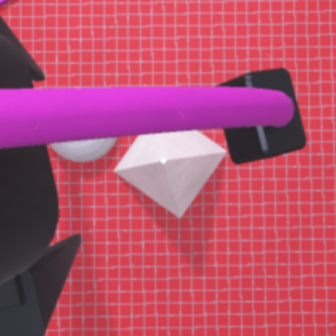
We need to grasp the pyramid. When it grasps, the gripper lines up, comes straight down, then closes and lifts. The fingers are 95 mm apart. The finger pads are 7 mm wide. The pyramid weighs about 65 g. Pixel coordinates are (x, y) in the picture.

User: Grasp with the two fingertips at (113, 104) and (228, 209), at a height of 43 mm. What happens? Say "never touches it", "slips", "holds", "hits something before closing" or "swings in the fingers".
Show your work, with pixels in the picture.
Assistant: Way in: clear.
The fingers overlap it by 23 mm from their tips.
Width at the pads: 21 mm
Once gripped, the pads press on it about 25° from head-on.
Weight: about 65 g
Center of mass: (168, 161), 4 mm horizontally from the middle of where it's gripped
The pads can hold that.
Answer: holds
